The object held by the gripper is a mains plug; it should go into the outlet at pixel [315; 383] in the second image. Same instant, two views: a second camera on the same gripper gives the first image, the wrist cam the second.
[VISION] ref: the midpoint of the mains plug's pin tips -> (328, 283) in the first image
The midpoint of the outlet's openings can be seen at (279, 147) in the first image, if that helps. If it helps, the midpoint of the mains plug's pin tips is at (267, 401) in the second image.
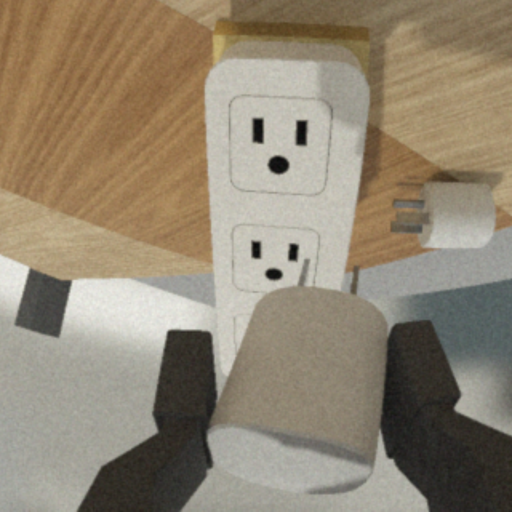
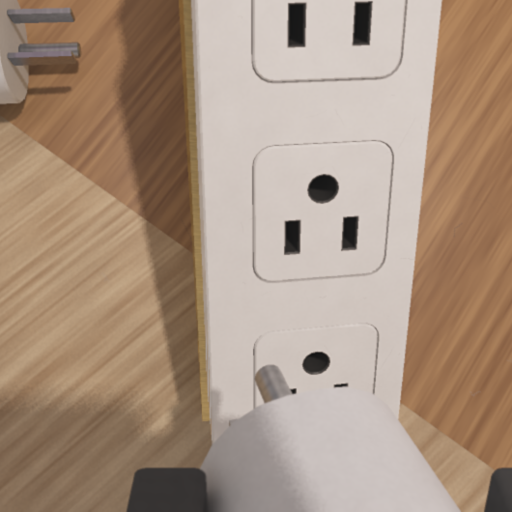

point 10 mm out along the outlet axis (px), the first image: (276, 163)
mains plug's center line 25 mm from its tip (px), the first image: (312, 359)
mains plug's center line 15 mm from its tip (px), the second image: (295, 467)
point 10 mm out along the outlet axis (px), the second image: (325, 413)
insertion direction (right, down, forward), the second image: [-0.14, -0.36, 0.92]
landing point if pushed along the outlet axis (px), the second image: (246, 303)
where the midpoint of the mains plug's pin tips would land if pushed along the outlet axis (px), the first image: (327, 217)
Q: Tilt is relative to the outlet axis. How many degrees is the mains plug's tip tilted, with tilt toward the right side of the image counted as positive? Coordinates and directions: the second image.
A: -8°
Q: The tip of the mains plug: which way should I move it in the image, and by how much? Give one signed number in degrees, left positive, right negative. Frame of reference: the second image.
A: -8°
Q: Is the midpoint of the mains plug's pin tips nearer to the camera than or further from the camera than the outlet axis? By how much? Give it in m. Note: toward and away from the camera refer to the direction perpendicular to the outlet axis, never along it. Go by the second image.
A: nearer, 0.027 m
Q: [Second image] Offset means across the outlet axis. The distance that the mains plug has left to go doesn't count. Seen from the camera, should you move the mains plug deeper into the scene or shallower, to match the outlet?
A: Deeper
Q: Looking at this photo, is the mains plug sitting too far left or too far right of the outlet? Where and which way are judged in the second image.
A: It's sitting too far left.
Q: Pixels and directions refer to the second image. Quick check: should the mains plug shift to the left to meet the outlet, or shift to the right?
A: It should shift to the right.
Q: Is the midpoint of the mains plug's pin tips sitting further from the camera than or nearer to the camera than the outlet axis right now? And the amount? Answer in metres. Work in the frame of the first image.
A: further, 0.025 m
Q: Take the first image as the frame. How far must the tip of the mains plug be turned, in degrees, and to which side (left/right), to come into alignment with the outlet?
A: 8 degrees, left
